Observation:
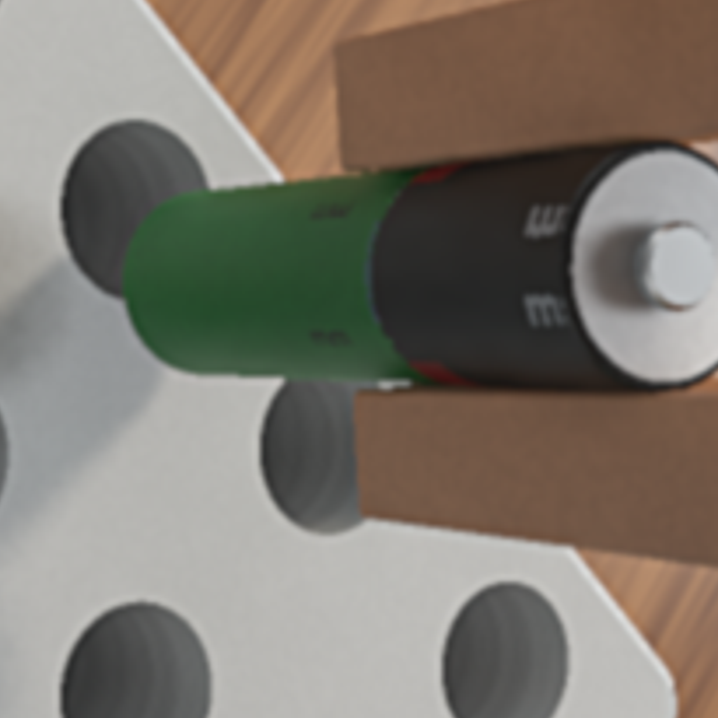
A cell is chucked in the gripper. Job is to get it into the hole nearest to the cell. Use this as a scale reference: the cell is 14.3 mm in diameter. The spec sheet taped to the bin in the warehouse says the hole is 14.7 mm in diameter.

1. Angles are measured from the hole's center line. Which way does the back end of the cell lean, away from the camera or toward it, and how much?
Toward the camera, 5 degrees.
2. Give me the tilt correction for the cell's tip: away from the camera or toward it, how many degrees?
Toward the camera, 5°
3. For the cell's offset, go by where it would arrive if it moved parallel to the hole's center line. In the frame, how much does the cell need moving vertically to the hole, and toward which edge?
6.0 mm, toward the top edge
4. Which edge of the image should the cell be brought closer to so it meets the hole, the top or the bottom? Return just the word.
top
